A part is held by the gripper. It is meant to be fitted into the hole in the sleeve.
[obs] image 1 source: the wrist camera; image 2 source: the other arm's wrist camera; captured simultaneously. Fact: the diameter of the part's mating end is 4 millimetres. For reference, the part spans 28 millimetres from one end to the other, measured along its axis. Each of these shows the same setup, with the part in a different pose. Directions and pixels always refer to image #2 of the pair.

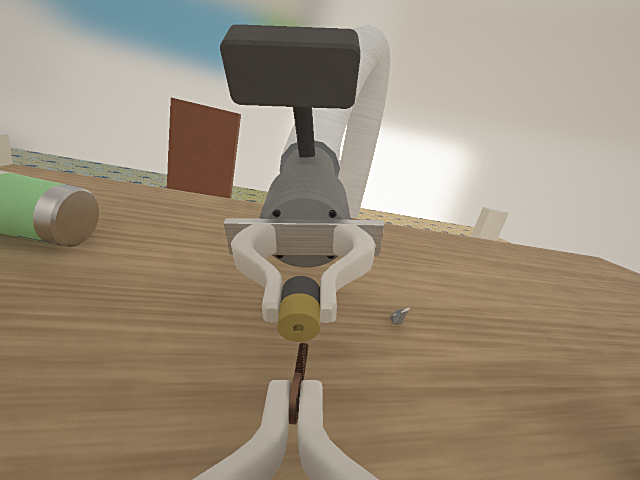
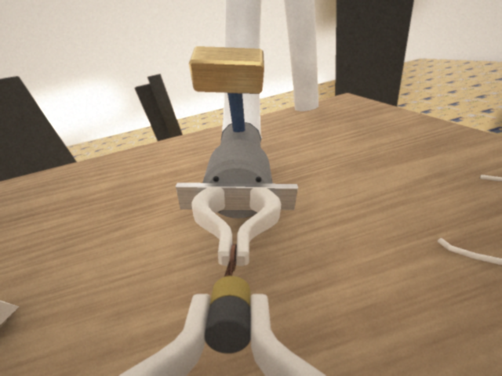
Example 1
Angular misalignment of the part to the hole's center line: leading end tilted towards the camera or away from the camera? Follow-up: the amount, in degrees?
Towards, 4 degrees
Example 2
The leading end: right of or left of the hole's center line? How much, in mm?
Left, 2.7 mm
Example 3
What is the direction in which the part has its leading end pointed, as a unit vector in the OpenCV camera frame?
[-0.08, 0.25, -0.96]

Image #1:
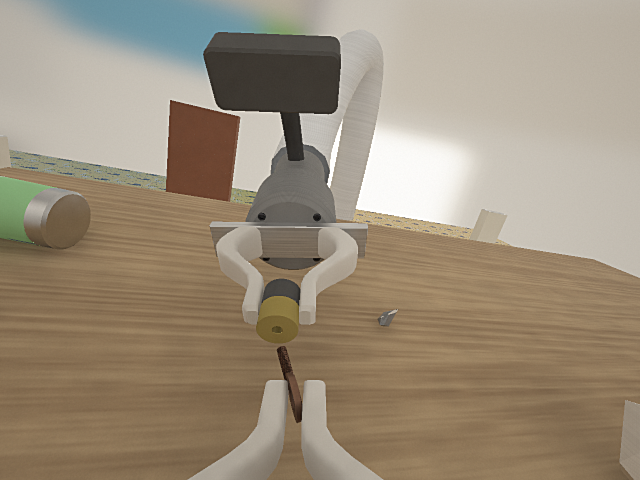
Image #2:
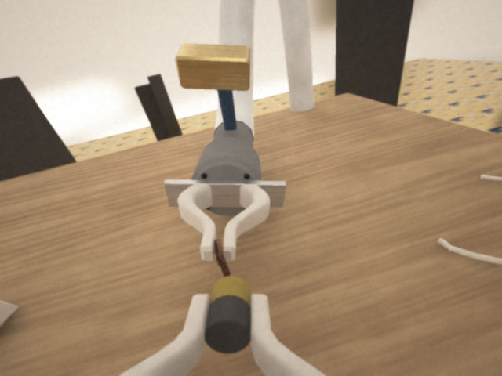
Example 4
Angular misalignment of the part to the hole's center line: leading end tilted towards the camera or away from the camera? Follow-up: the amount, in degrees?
Towards, 2 degrees
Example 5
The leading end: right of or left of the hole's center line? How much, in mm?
Left, 3.1 mm
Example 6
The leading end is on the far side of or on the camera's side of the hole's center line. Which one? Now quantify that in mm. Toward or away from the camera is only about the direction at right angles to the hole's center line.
Camera's side, 1.0 mm
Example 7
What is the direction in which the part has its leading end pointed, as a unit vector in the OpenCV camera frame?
[0.34, 0.32, -0.88]
